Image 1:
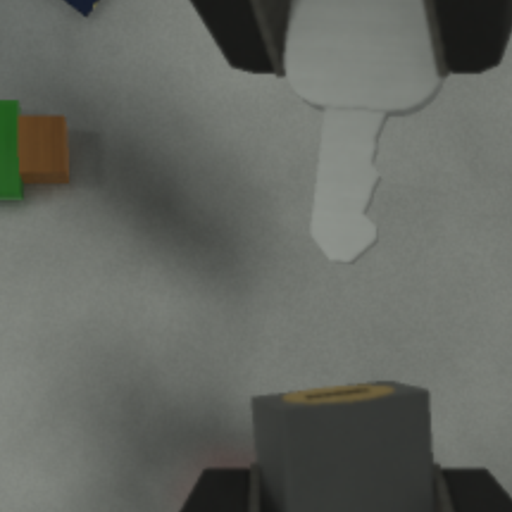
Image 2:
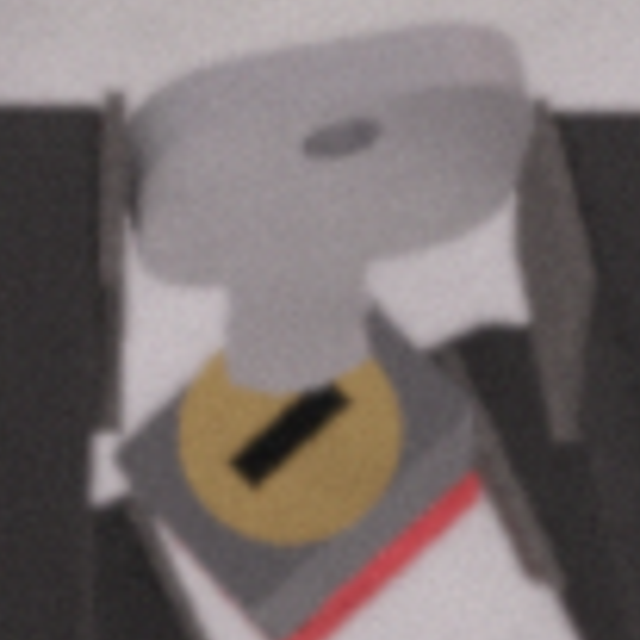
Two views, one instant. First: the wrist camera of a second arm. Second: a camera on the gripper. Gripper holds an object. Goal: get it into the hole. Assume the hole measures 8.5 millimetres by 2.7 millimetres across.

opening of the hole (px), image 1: x=337, y=393
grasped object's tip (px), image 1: x=341, y=262
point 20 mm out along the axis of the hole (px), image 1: x=325, y=232
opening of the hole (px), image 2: x=289, y=431
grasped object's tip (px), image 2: x=293, y=372
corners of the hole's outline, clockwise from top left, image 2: x=225, y=461, x=324, y=371, x=353, y=402, x=254, y=492
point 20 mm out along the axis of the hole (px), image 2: x=260, y=366
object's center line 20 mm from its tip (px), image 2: x=315, y=228
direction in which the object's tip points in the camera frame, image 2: [0.00, 0.45, 0.89]
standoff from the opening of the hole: 16 mm
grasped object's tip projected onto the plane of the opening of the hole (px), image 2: x=314, y=424
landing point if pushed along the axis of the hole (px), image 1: x=350, y=393

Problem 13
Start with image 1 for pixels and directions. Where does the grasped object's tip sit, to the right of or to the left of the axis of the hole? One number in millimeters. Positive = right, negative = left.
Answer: 2

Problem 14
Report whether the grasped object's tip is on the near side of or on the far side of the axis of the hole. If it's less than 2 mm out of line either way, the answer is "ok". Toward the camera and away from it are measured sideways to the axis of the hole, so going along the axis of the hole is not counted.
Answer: ok

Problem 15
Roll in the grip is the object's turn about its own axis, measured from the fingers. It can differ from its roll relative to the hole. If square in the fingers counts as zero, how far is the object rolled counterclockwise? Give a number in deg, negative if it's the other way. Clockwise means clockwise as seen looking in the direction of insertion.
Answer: 12

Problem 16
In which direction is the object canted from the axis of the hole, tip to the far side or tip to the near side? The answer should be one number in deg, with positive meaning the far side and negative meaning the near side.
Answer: -6

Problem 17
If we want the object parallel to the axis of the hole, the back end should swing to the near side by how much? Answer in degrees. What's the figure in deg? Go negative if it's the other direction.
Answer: 6

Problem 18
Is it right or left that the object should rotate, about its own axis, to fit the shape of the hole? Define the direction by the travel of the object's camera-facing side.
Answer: right

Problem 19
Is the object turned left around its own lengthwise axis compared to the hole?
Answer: yes

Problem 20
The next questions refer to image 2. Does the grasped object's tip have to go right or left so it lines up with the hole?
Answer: left

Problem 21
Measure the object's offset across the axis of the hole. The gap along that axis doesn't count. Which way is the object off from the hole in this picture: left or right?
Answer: right
